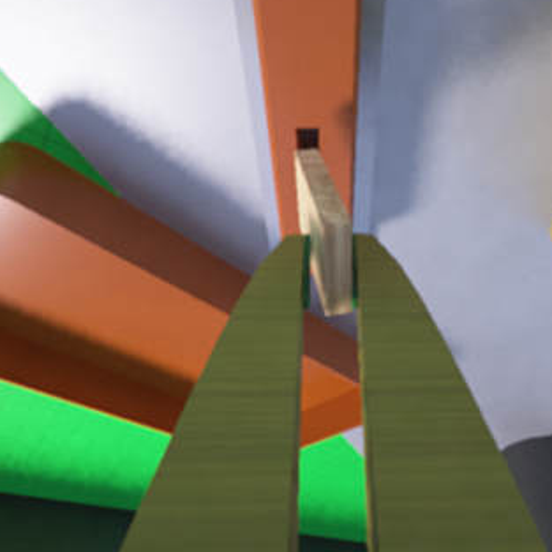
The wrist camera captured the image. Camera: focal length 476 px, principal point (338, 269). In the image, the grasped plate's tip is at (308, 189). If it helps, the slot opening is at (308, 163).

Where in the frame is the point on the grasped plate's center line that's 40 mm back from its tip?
(335, 264)
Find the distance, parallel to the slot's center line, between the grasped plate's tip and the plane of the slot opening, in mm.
11 mm
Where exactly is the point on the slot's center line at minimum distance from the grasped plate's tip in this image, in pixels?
(308, 186)
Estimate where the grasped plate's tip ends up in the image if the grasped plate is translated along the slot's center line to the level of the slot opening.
(309, 166)
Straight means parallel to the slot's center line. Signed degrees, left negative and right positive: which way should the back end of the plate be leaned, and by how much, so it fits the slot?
-10°
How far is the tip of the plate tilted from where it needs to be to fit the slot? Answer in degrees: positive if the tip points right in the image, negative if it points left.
-10°
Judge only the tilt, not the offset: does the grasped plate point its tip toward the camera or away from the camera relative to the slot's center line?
Away
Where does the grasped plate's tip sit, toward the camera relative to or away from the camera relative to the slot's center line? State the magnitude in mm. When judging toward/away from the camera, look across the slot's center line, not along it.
Away, 1 mm
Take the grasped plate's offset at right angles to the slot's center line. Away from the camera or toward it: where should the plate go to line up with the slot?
Toward it
